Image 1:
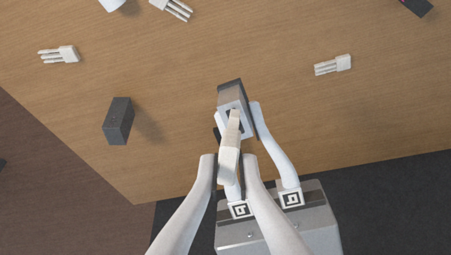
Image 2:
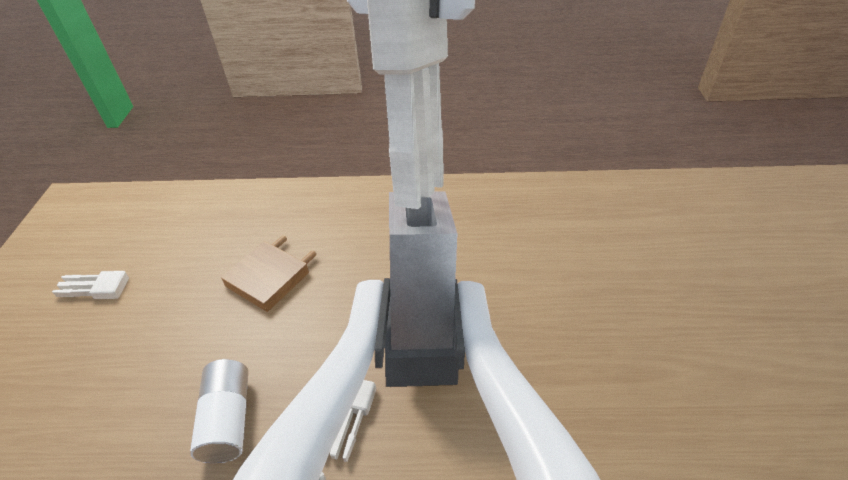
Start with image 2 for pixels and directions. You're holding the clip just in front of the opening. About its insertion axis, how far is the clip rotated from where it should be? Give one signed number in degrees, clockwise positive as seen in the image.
+27°
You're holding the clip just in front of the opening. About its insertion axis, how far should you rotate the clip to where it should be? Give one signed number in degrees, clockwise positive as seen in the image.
-27°
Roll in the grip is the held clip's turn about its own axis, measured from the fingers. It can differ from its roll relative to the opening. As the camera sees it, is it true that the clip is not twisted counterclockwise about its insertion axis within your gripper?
Yes
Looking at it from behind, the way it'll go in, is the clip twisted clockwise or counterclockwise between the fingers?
clockwise
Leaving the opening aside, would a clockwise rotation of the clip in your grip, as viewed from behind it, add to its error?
Yes
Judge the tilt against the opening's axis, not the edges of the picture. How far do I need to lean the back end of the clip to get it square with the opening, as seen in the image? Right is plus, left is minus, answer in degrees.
4°
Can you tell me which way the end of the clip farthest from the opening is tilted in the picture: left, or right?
Left
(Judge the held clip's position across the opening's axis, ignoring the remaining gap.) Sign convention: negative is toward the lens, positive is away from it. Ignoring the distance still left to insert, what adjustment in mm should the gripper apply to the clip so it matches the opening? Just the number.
-2.0
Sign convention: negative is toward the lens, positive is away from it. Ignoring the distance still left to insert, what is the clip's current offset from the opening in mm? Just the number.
2.0
